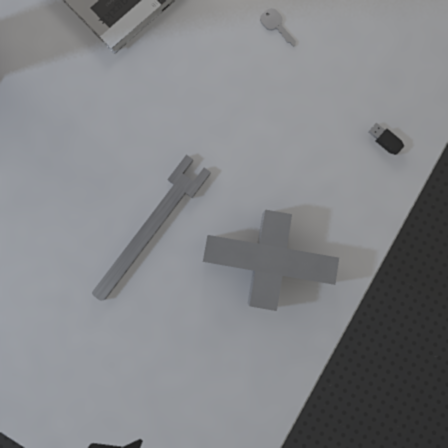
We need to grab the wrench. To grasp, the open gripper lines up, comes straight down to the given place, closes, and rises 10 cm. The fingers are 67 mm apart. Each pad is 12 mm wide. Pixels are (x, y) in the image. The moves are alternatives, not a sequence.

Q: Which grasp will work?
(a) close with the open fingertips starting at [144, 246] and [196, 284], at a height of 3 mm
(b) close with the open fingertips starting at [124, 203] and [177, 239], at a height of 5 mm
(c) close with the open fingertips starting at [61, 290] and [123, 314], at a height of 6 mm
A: (b)
